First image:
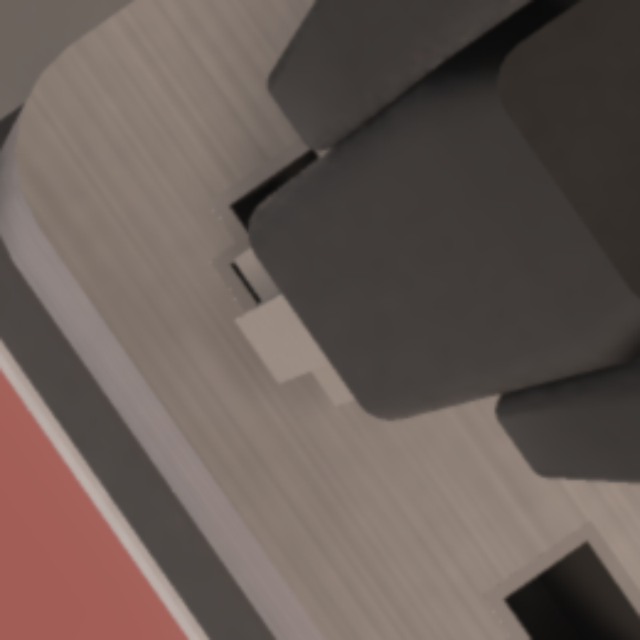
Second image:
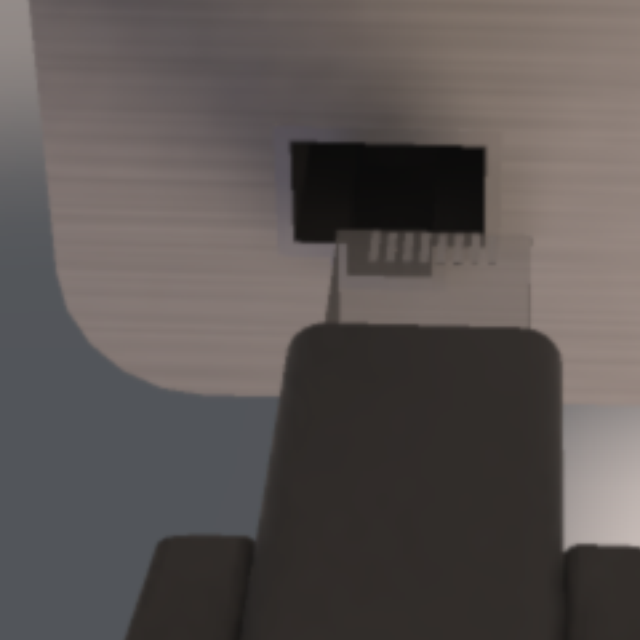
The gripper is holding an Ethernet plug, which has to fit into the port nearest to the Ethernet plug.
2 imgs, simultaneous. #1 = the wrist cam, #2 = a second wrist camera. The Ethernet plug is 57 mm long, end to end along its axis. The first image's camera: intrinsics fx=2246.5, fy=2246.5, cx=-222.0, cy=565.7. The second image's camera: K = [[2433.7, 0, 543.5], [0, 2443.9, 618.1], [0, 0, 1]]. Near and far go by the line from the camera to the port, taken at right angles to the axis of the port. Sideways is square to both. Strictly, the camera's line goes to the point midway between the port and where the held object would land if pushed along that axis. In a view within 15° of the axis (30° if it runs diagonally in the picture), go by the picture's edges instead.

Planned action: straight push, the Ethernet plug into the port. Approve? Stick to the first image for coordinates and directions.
No. Move the Ethernet plug 3.3 mm up in the image and 2.9 mm farther from the camera. Then slide it straight in.
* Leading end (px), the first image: (325, 304)
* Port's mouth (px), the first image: (321, 249)
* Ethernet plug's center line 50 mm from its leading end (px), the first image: (607, 162)
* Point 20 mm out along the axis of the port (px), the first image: (403, 199)
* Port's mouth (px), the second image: (388, 194)
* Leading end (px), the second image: (434, 279)
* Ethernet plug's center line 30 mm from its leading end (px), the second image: (412, 570)
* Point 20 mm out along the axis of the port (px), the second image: (369, 364)
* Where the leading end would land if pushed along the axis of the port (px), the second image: (437, 241)
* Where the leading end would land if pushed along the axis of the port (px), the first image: (308, 312)
